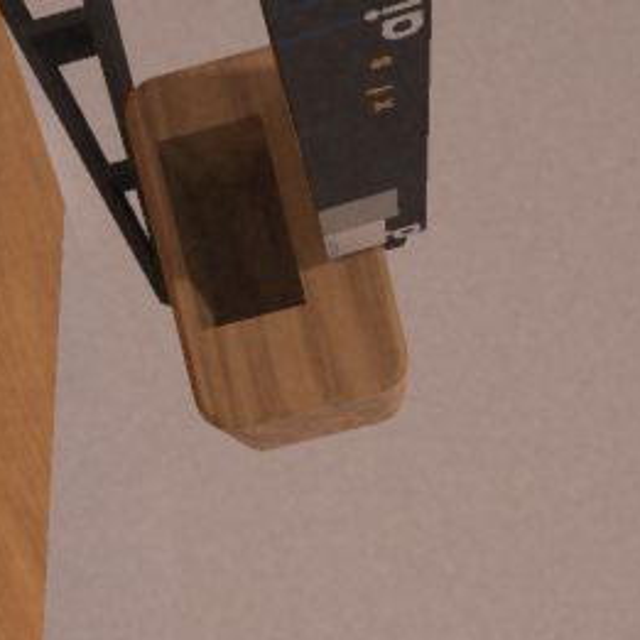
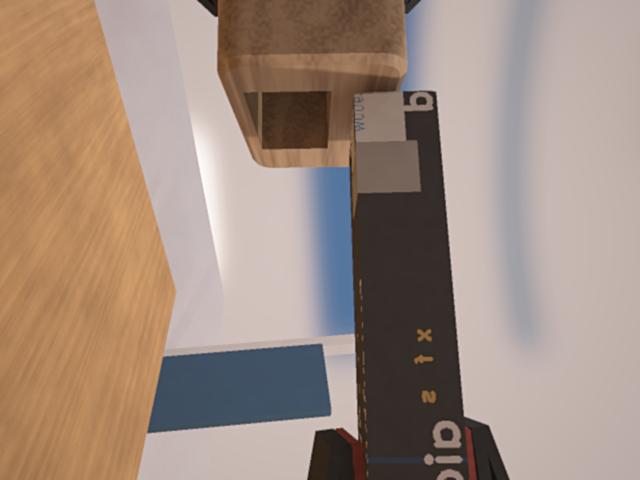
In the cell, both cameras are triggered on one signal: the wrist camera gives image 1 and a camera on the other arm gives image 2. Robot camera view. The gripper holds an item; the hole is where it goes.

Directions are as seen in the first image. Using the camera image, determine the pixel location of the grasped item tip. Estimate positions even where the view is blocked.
(353, 158)
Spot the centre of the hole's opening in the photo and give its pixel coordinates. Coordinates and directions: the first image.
(231, 223)
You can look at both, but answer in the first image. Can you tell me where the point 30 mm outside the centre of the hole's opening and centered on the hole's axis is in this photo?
(197, 158)
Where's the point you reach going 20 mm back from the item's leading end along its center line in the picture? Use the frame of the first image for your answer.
(344, 97)
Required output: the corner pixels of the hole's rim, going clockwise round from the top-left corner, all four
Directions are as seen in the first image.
(155, 142), (261, 113), (306, 304), (201, 331)
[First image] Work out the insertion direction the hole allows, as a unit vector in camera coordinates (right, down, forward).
[0.06, -0.06, 1.00]
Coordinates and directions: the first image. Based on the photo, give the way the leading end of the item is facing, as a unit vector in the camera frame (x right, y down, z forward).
[0.08, 0.02, 1.00]
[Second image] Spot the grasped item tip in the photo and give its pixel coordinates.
(386, 126)
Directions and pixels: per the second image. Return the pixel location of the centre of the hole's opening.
(291, 124)
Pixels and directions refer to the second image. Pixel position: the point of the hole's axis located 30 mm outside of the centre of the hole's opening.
(292, 254)
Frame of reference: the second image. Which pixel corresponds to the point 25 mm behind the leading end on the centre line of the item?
(392, 236)
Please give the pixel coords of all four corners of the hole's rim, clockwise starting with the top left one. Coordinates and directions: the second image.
(243, 92), (331, 90), (327, 148), (262, 149)
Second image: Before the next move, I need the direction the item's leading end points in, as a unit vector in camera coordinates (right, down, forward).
[-0.01, -0.97, 0.24]
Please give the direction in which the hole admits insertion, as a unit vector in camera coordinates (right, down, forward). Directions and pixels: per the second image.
[-0.02, -0.99, 0.16]
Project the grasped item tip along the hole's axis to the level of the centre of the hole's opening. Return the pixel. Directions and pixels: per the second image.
(385, 115)
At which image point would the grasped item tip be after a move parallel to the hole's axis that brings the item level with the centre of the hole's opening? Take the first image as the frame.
(353, 164)
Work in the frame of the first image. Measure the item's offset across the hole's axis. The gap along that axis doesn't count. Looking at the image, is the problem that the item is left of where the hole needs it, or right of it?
It's right of it.
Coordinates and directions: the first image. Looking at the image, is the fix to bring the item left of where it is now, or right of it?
The fix is to bring it left.
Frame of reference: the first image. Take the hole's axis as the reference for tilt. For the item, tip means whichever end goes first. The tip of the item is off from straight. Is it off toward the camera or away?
toward
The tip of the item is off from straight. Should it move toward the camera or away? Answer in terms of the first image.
away
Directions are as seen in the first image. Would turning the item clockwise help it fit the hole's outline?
Yes.
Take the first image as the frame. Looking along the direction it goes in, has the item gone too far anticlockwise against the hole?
Yes
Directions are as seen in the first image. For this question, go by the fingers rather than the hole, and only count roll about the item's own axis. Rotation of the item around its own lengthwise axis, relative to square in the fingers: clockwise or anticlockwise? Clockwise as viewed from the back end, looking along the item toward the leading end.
anticlockwise
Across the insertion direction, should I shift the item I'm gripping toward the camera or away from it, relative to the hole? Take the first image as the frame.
I should shift it toward the camera.
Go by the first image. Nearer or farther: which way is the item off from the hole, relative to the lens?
Farther
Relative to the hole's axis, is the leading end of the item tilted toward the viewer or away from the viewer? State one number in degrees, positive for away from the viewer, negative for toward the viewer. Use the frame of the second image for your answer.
4
